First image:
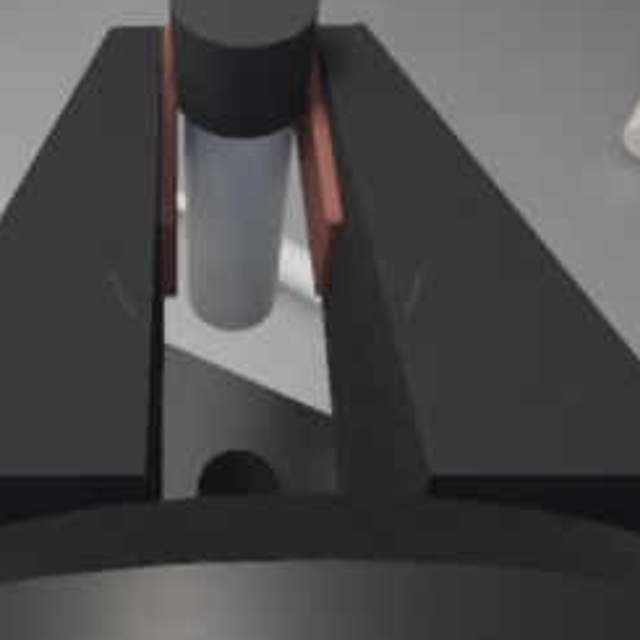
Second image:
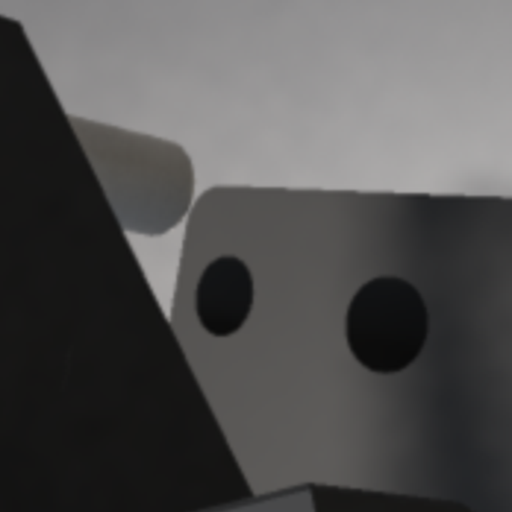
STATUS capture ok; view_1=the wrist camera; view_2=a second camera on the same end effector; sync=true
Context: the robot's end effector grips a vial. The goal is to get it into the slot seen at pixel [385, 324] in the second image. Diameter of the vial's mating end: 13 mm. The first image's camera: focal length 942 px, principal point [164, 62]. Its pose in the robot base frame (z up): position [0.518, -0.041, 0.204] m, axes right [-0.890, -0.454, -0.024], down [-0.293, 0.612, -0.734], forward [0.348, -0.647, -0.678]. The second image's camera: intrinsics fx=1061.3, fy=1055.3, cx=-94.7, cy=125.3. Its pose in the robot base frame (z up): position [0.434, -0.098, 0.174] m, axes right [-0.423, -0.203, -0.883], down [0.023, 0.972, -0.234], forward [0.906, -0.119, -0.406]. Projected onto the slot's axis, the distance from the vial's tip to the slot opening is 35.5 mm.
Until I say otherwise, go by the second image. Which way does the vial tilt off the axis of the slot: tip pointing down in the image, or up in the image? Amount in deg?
1° up
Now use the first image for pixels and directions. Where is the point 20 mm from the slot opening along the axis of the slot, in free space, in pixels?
[243, 433]
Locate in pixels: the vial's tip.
[231, 295]
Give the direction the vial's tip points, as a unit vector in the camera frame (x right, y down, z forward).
[0.03, 0.72, 0.70]
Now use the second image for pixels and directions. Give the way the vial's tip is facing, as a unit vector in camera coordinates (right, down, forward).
[0.88, 0.21, 0.42]
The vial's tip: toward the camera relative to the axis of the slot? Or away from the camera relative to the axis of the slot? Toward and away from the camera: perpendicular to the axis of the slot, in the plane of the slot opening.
Away
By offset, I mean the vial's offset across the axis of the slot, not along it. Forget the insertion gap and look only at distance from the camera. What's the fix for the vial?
Move it toward the camera.
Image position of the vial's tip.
[164, 189]
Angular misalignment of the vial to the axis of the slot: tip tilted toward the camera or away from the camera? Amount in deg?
1° away
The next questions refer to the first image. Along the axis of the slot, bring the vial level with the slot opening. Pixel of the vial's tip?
[226, 411]
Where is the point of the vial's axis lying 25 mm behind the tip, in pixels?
[236, 189]
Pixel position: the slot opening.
[239, 490]
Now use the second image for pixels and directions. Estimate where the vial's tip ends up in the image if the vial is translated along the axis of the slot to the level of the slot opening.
[354, 239]
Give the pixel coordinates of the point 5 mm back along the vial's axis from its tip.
[134, 182]
